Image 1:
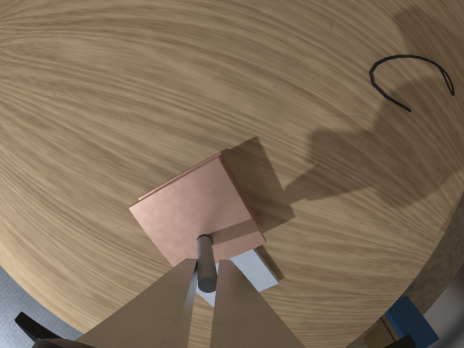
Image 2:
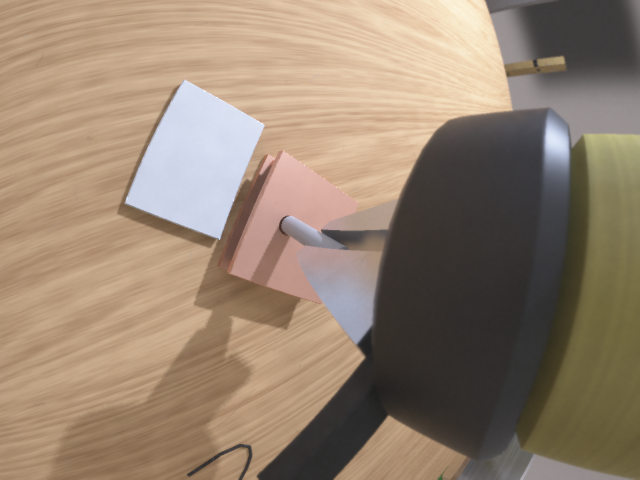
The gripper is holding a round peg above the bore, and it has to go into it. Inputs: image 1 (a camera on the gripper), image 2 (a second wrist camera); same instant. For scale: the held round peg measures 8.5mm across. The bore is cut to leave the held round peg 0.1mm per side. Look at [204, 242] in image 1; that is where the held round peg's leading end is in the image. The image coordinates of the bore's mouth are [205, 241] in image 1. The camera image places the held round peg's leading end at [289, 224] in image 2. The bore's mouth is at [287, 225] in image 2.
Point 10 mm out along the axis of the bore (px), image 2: [299, 227]
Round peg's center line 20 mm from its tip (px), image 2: [312, 238]
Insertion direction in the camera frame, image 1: [0.00, -0.27, 0.96]
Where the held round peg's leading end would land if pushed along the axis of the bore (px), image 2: [288, 224]
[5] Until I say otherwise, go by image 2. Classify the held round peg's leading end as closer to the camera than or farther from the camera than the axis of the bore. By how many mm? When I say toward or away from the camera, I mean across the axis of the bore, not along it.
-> 0.1 mm farther
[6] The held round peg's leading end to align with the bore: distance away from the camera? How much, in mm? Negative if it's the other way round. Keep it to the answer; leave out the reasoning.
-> -0.1
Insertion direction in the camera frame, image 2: [-0.62, -0.08, 0.78]
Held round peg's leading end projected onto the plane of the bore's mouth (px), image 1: [204, 241]
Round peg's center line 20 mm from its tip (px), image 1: [205, 260]
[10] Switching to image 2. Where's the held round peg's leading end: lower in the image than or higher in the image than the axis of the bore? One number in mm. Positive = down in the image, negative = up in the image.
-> -0.7
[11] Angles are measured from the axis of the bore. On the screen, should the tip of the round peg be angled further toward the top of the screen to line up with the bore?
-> No
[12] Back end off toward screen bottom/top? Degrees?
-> Toward screen bottom, 13°
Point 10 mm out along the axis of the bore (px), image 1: [203, 251]
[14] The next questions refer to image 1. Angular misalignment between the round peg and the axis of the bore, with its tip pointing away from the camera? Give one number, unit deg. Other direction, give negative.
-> 11
